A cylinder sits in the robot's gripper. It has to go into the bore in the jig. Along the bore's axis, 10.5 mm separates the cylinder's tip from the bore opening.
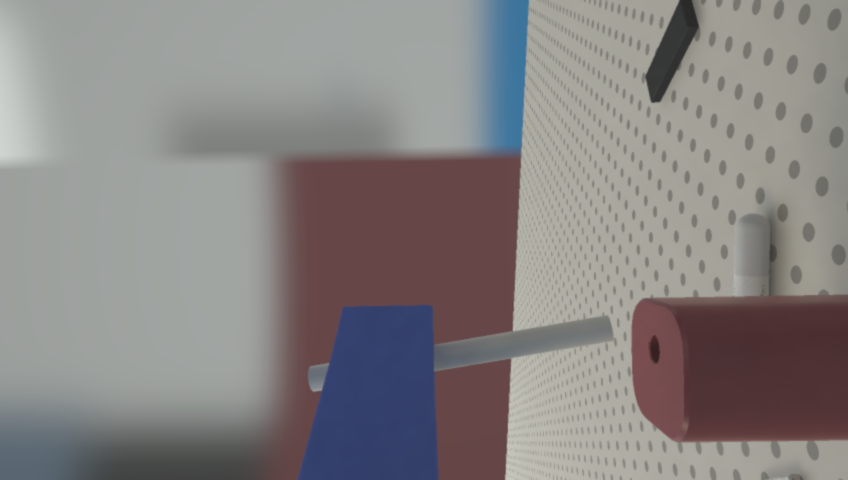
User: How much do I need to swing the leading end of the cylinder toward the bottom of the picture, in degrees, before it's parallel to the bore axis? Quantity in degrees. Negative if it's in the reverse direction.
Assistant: +8.8
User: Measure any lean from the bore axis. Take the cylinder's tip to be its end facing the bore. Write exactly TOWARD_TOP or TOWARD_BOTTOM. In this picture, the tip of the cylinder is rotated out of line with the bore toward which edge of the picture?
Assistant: TOWARD_TOP
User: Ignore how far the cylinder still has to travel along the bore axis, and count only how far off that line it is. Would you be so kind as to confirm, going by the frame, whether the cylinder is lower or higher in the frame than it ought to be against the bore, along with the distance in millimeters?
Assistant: Higher, 4.8 mm
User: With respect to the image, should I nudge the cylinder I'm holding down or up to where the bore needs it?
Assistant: down
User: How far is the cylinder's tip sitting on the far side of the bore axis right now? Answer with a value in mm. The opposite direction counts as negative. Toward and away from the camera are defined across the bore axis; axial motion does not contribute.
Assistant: -3.3
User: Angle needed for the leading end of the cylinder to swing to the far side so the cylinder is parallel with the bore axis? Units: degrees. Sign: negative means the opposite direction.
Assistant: +7.7
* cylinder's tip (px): (610, 328)
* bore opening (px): (654, 349)
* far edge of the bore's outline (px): (649, 348)
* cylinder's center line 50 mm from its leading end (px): (393, 365)
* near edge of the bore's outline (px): (659, 349)
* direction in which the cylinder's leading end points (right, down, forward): [0.97, -0.19, -0.12]
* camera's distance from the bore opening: 14.6 cm
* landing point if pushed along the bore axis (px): (657, 327)
